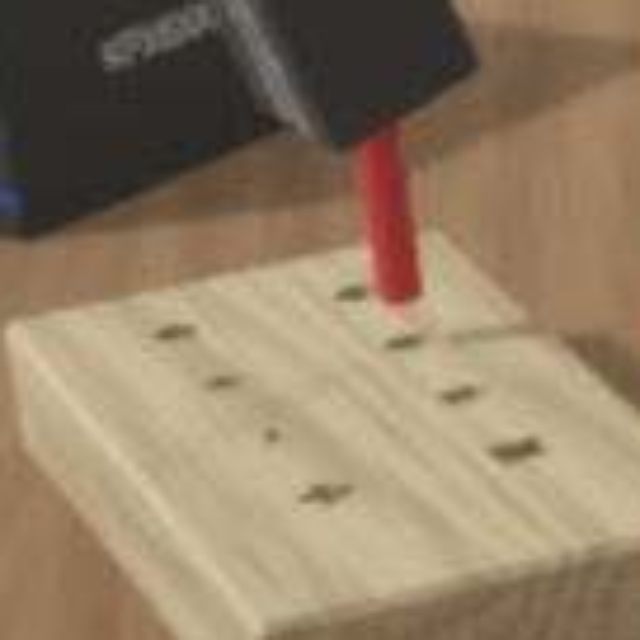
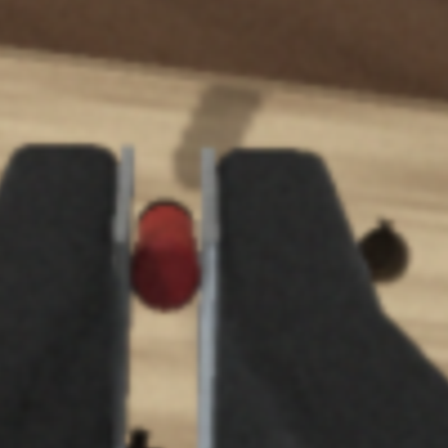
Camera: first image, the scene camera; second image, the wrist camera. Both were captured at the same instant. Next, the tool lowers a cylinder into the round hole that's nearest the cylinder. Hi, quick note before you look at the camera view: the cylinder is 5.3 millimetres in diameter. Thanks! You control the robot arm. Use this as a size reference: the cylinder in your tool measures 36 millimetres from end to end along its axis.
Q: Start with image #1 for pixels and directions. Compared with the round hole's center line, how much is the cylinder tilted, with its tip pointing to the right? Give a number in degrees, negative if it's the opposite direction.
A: 0
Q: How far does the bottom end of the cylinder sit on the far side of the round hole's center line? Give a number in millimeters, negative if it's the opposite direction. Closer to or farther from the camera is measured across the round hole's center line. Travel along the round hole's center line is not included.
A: 0
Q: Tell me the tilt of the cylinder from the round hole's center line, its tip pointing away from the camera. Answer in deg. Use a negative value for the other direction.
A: 0
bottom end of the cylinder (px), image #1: [401, 299]
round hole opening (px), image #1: [408, 342]
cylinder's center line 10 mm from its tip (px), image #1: [389, 213]
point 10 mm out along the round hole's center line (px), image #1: [396, 257]
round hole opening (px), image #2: [165, 228]
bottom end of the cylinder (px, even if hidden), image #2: [166, 234]
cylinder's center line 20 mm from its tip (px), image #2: [165, 255]
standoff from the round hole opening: 5 mm
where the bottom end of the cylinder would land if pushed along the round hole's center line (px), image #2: [166, 229]
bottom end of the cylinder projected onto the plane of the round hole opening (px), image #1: [408, 342]
